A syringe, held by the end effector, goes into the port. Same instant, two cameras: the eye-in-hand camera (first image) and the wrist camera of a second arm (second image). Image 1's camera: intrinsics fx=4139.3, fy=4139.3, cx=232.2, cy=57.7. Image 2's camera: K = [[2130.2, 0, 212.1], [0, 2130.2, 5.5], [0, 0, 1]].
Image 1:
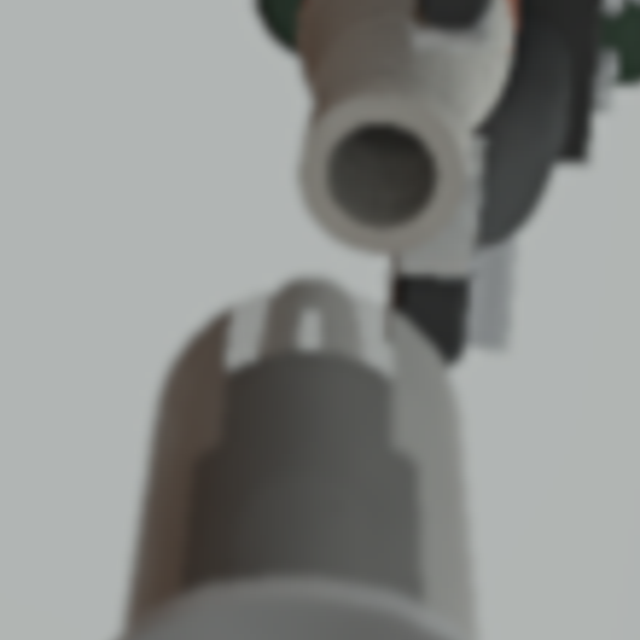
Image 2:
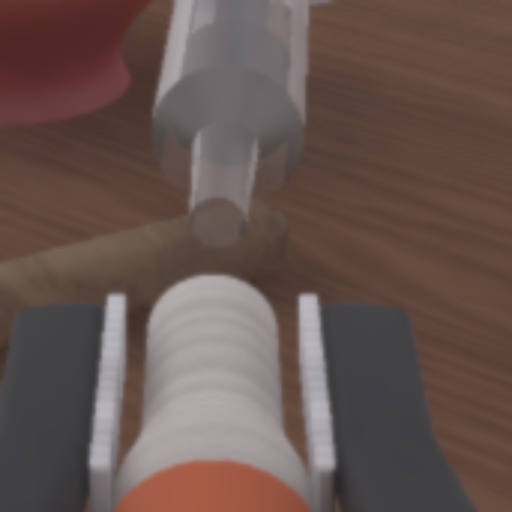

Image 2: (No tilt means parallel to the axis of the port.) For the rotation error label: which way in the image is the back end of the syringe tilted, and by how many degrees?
Right, 3.0°
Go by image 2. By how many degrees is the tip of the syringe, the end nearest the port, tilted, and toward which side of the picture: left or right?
3.0° to the left
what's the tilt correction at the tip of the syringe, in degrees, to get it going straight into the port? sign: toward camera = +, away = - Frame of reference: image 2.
+3.1°
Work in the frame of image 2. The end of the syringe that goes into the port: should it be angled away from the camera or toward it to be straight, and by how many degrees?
Toward the camera, 3.1°
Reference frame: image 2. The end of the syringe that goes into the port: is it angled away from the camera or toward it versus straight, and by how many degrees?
Away from the camera, 3.1°
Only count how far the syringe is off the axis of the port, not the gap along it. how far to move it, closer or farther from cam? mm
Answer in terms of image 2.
closer, 2 mm
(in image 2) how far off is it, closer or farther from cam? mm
farther, 2 mm
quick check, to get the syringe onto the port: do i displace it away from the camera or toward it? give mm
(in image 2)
toward the camera, 2 mm
